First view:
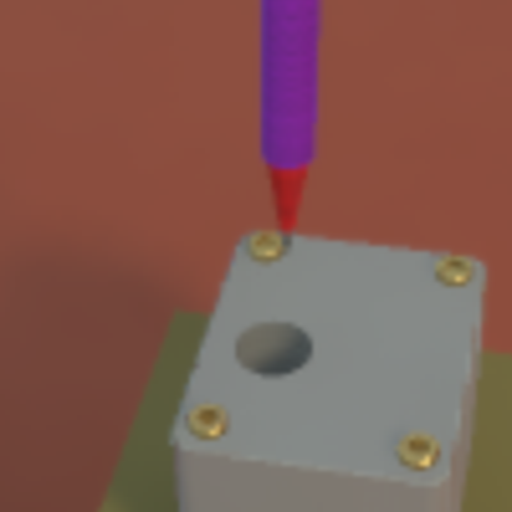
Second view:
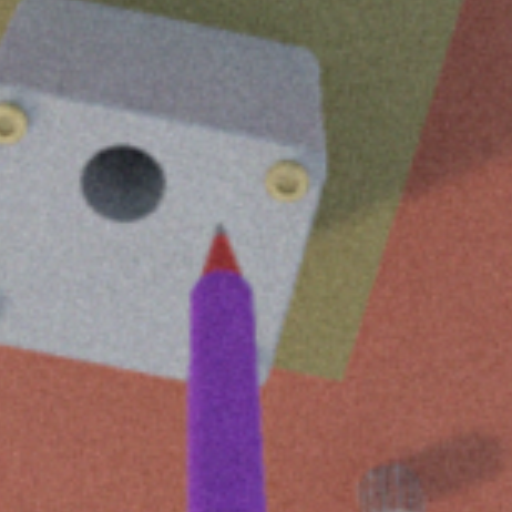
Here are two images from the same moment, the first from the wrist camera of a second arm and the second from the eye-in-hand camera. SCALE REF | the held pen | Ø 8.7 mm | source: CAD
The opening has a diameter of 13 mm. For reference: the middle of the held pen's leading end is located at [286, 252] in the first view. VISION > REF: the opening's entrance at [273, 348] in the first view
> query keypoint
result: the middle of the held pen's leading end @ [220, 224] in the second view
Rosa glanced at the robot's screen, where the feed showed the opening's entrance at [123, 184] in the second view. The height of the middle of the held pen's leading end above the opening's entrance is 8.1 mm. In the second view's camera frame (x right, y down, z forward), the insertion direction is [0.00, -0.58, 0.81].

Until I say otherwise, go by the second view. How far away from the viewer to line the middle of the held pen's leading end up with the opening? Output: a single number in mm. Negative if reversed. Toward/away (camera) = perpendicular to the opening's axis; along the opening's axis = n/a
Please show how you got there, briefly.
The second view: leading end at [220, 224], opening at [123, 184]
The first view: leading end at [286, 252], opening at [273, 348]
Let g be the gap along the axis, d the offset away from the second view's camera, and s the offset to the right in the second view
s ≈ 15.0 mm
In the second view it looks 3.0 mm out along the axis: 0.44 g + 0.9 d - 0.07 s = 3.0
In the first view it looks 16.2 mm out along the axis: 0.71 g - 0.1 d + 0.69 s = 16.2
Solving: g = 8.3 mm, d = 0.4 mm
So: -0.4

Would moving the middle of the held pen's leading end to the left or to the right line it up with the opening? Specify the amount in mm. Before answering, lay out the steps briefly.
Leading end at [220, 224], opening at [123, 184]
Gap along the axis ≈ 8.1 mm
Pushed straight in, it lands at [222, 199]
Its miss has a component of 100.3 px to the right
Scale that way ≈ 6.68 px/mm
Offset = 100.3 / 6.68 = 15.0 mm
So: left, 15.0 mm

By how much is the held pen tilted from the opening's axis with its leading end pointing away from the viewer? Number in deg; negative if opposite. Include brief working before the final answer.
Leading end at [220, 224]
50 mm back along its center line: [224, 430]
If it were straight, that would be at [208, 419]
The difference has a component of 9.1 px away from the viewer
At about 7.03 px/mm, that's 9.1 / 7.03 = 1.3 mm
Its back end leans asin(1.3 / 50) = 1° that way, so its leading end points toward the viewer
So: -1

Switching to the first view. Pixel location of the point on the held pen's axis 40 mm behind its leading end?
[290, 48]

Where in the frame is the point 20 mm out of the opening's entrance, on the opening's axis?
[270, 257]

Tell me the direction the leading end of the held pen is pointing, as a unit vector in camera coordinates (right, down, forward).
[-0.02, 0.76, 0.65]

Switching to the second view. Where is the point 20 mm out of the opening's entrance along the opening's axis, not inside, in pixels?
[110, 246]

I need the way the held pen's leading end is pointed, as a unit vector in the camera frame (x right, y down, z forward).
[-0.04, -0.61, 0.80]

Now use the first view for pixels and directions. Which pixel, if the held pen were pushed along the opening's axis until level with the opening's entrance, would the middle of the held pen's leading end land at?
[287, 287]

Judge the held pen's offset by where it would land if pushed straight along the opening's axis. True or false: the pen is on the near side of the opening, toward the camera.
False
